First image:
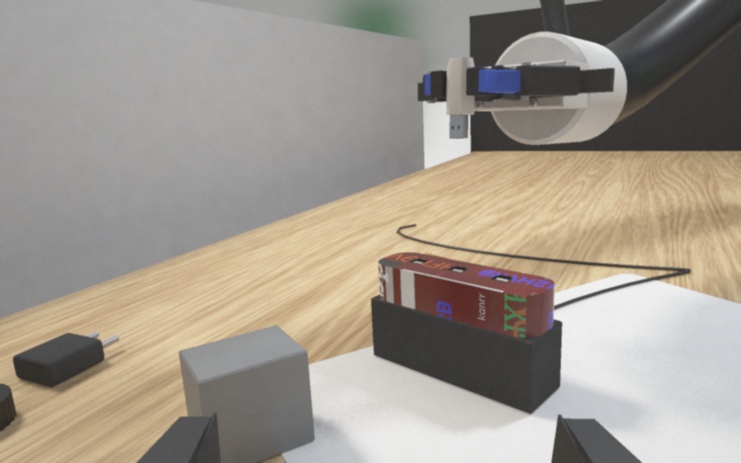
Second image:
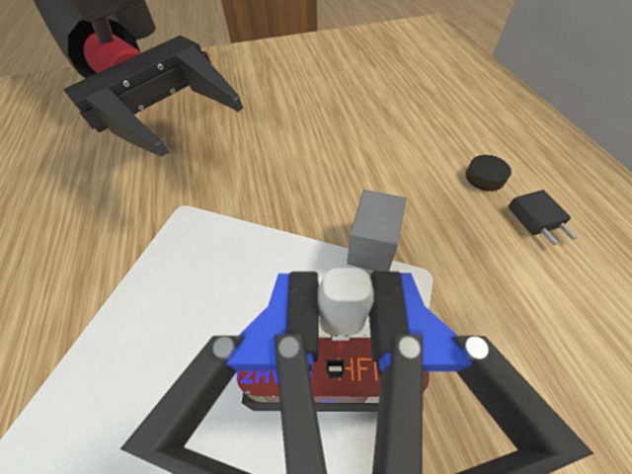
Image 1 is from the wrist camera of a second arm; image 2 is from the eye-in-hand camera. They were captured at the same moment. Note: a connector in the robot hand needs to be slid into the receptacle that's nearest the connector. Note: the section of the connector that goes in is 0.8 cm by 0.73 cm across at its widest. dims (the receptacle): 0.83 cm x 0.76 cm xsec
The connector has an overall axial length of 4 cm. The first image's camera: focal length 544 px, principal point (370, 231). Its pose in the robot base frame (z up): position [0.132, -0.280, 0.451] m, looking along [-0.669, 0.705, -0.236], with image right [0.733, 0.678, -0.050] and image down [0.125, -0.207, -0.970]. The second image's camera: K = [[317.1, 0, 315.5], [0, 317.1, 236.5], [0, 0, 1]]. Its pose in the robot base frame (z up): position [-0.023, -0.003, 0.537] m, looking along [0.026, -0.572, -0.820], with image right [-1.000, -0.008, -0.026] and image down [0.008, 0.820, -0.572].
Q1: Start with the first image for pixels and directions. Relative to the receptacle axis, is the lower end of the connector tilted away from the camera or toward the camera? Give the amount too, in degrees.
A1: Toward, 3°

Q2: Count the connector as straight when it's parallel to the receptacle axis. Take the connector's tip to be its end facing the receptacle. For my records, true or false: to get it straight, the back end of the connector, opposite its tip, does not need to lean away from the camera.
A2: True

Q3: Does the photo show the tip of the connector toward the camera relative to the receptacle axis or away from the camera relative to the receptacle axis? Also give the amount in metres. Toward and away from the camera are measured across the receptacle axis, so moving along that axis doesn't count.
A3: Away, 0.0021 m

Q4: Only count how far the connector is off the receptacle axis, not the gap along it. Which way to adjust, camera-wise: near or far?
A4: Near.

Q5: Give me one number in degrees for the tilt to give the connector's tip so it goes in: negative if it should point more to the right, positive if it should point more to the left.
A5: -2°
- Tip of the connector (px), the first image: (459, 138)
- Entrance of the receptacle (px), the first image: (458, 269)
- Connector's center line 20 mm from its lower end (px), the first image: (460, 98)
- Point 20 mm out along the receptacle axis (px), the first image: (457, 233)
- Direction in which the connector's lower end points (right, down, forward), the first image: [0.01, 0.98, 0.19]
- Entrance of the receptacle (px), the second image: (335, 368)
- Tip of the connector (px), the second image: (340, 329)
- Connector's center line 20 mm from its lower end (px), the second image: (343, 310)
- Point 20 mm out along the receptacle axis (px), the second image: (336, 358)
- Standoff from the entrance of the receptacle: 0.0702 m
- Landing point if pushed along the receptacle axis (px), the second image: (335, 373)
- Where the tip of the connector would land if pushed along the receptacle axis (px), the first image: (461, 267)

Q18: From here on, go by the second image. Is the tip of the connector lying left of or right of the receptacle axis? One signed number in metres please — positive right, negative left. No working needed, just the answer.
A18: -0.0002
